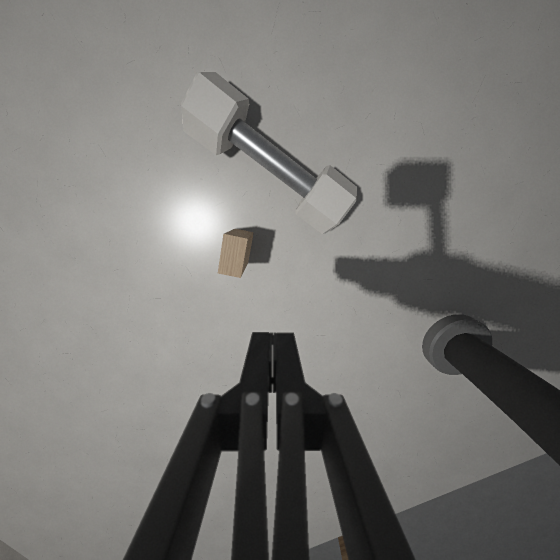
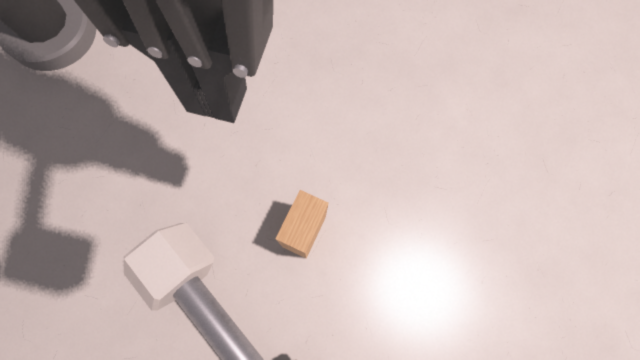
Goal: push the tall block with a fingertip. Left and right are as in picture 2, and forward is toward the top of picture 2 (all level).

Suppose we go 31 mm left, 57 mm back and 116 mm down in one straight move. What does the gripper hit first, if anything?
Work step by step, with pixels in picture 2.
Path of the gripper's tip: (217, 99) to (207, 251)
Height above the table: 200 mm to 84 mm
Nothing is in the way.
Answer: Nothing
